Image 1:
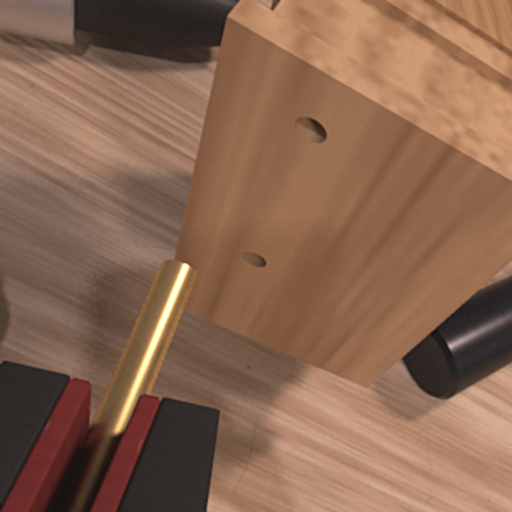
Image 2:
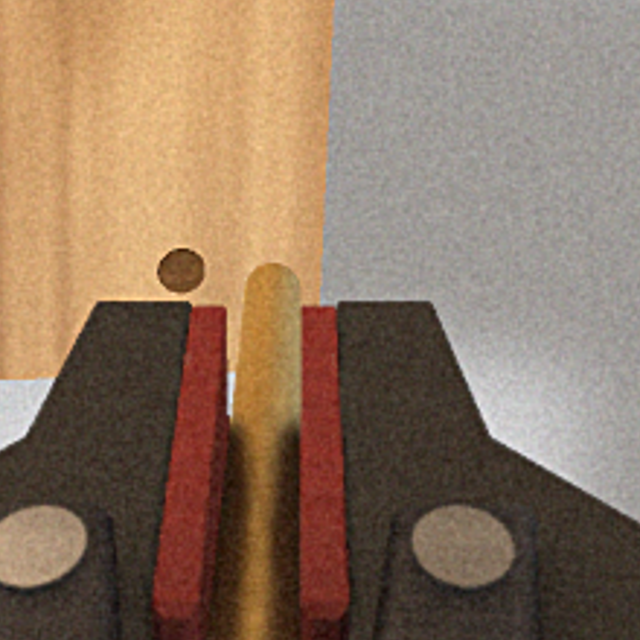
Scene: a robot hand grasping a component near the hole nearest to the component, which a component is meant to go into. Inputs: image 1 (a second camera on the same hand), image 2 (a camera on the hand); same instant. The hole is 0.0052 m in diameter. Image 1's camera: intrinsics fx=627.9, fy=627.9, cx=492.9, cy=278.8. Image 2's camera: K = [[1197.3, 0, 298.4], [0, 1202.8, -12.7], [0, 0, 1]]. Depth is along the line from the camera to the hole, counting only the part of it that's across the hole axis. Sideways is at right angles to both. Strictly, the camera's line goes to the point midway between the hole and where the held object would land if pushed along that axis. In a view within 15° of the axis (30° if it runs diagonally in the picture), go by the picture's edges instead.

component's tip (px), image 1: (180, 266)
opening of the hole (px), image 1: (310, 130)
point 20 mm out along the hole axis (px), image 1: (255, 227)
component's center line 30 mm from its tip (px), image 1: (88, 486)
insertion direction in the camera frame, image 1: [0.21, -0.79, 0.58]
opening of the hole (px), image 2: (181, 271)
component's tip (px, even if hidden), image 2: (272, 286)
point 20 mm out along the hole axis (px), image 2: (190, 366)
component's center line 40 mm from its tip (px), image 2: (256, 591)
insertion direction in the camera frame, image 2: [-0.14, -0.20, 0.97]
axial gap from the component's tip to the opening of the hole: 24.9 mm
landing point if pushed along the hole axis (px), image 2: (245, 182)
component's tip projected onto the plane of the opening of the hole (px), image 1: (256, 146)

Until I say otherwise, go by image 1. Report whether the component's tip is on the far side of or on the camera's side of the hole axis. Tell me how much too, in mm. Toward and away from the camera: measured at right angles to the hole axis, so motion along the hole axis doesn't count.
far side, 10.5 mm

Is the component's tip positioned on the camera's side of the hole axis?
no

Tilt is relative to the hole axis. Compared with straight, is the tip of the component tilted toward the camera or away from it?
The tip is tilted 1.7° toward the camera.

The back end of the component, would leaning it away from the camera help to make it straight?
No

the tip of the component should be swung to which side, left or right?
right

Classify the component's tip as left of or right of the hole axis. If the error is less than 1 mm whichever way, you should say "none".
left

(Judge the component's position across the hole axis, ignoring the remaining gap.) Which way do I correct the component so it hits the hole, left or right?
right

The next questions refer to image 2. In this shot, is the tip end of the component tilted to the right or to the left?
It's tilted to the right.
